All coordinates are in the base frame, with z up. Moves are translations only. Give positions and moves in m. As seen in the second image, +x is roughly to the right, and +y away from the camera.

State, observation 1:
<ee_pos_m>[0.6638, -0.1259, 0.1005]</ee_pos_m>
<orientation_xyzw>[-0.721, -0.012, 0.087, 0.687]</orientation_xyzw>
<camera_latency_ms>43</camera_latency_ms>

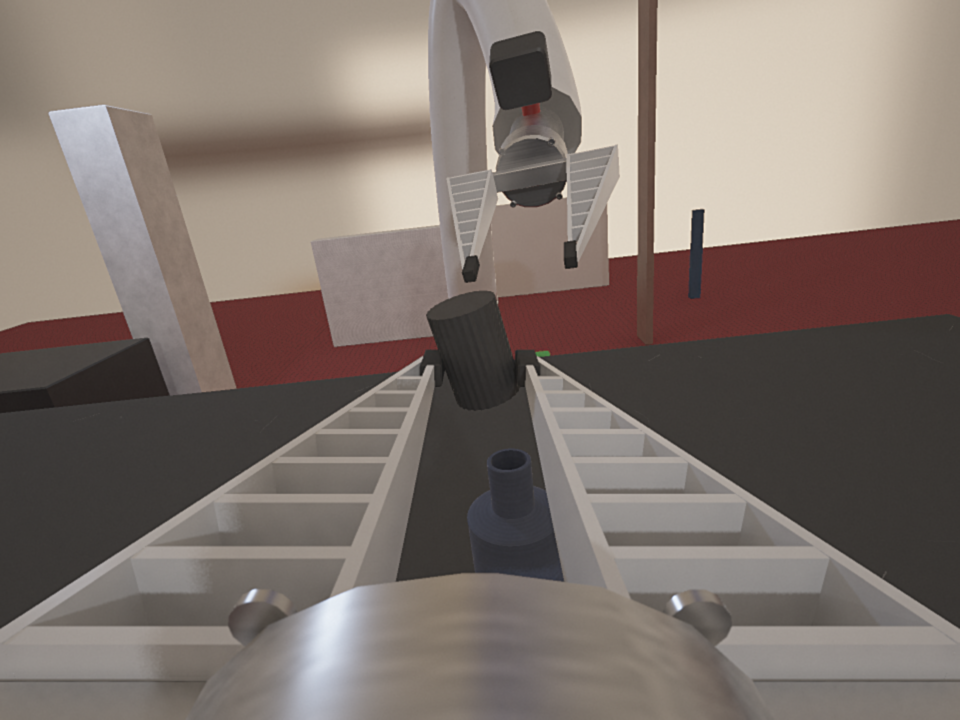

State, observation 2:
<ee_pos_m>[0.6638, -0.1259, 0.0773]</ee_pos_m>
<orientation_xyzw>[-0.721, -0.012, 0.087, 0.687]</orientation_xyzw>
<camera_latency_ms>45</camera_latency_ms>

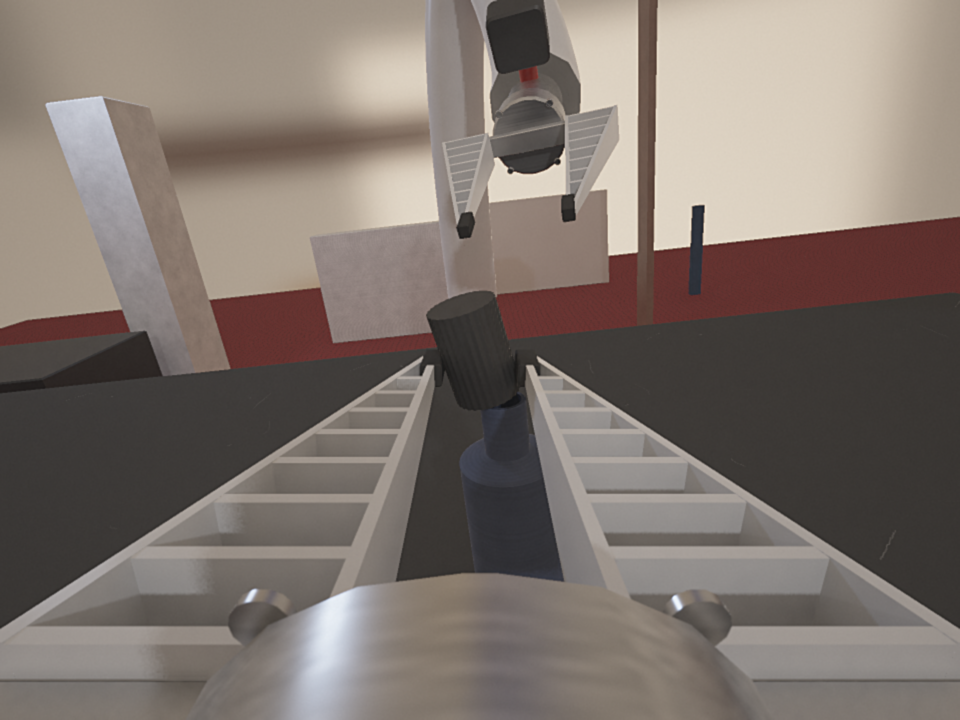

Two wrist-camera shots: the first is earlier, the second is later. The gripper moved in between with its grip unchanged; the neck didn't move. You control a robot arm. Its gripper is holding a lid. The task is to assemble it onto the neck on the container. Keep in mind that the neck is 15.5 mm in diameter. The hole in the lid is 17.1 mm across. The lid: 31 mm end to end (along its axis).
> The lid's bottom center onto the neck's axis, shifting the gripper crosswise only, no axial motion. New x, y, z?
[0.6681, -0.1252, 0.0773]

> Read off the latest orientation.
[-0.721, -0.012, 0.087, 0.687]
